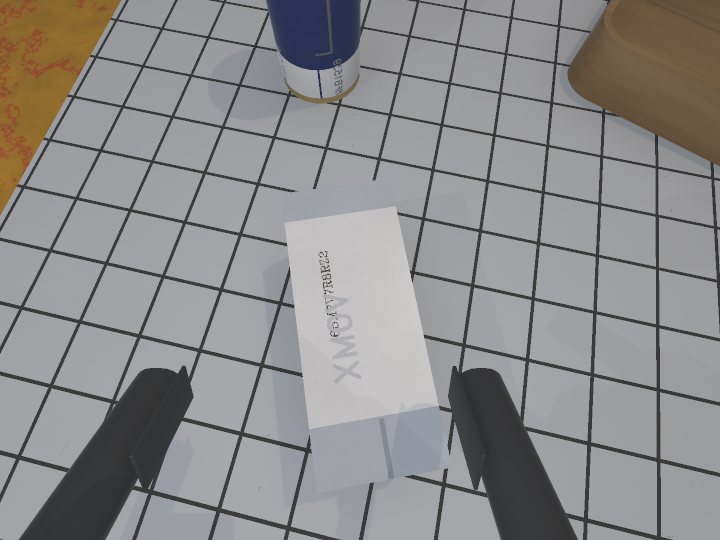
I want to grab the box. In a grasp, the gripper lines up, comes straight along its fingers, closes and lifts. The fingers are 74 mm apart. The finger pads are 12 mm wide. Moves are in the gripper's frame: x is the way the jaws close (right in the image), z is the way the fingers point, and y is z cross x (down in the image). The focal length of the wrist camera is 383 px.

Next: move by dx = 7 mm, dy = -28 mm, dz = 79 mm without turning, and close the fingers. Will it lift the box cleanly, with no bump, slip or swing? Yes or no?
Yes

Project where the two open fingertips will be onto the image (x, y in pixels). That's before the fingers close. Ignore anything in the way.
(263, 200) and (434, 201)

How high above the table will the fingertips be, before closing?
64 mm
